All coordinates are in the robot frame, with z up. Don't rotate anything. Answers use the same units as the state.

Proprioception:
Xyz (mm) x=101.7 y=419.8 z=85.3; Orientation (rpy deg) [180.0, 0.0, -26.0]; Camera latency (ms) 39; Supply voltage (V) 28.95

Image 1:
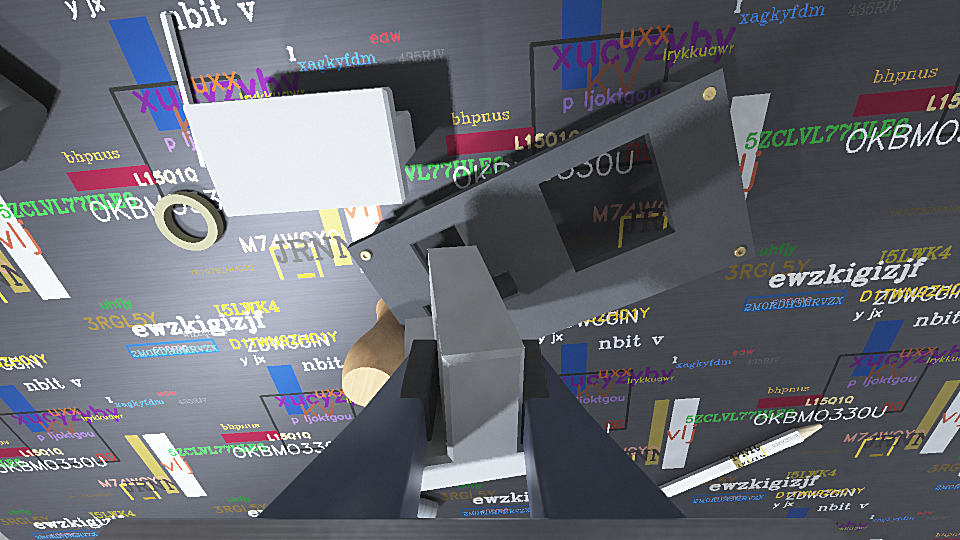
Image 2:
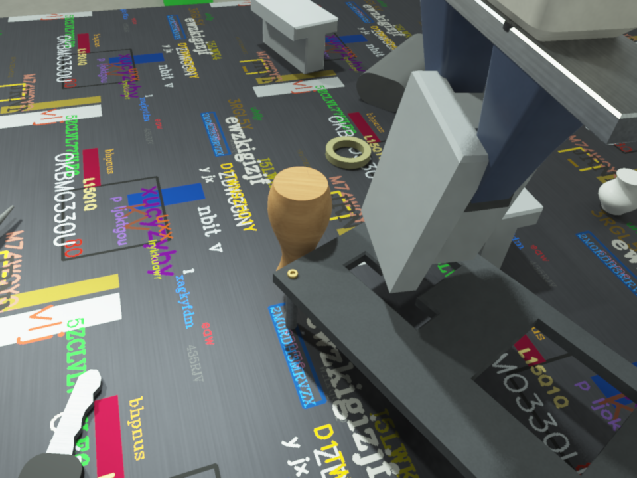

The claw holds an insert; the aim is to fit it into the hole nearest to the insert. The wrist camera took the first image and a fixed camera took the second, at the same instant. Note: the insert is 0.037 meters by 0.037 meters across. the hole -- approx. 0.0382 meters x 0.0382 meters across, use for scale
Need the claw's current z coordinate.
85.3
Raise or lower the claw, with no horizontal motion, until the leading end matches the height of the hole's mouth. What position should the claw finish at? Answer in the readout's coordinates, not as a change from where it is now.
x=101.7 y=419.8 z=71.7
